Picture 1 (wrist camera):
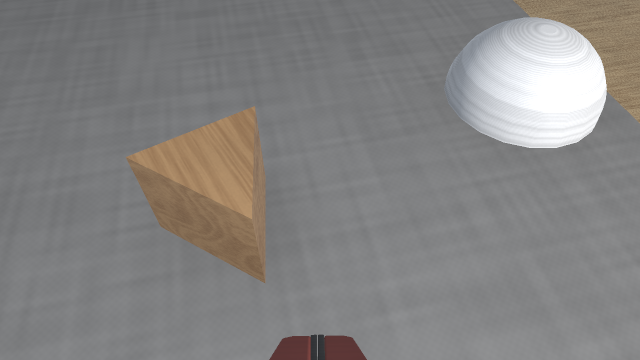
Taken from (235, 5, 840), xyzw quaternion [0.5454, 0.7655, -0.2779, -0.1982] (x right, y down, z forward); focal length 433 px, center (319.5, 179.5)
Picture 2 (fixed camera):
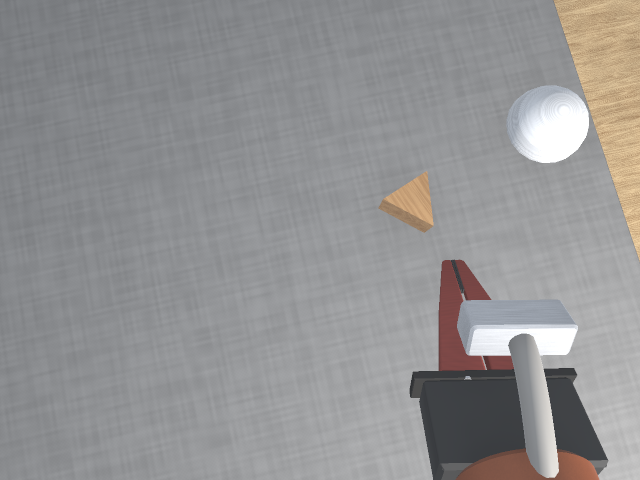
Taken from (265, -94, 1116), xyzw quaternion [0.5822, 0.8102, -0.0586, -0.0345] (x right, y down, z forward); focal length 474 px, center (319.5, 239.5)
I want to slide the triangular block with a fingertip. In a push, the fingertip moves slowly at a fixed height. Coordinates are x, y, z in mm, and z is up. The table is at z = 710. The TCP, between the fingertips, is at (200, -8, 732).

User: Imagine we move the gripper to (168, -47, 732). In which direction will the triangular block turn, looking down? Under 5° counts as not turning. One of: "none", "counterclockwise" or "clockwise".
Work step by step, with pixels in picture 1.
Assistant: The push goes from (317, 342) to (229, 203).
In picture 1, it goes mostly up.
The center of mass is at (221, 194). Projected to the push's height, it's at (219, 186).
The push's line passes through the center of mass.
Pushing up, through the center of mass, slides it with almost no turn.
Answer: none
